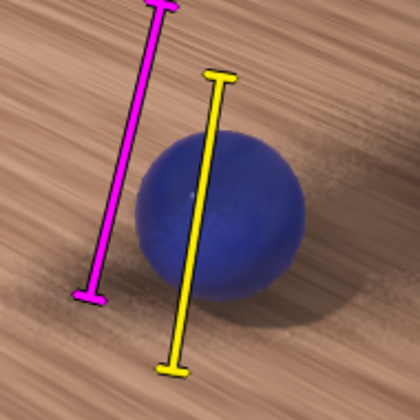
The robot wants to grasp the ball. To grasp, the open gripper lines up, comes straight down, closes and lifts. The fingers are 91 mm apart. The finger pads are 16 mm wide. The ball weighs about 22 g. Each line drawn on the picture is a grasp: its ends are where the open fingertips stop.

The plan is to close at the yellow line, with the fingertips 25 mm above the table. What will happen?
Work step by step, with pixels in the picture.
Open fingertips: (172, 370) and (220, 76)
Way in: clear.
The fingers overlap it by 17 mm from their tips.
Width at the pads: 39 mm
Once gripped, the pads press on it about 10° from head-on.
Weight: about 22 g
Center of mass: (219, 215), 5 mm horizontally from the middle of where it's gripped
The pads can hold that.
Answer: It's held firmly, and lifts cleanly.
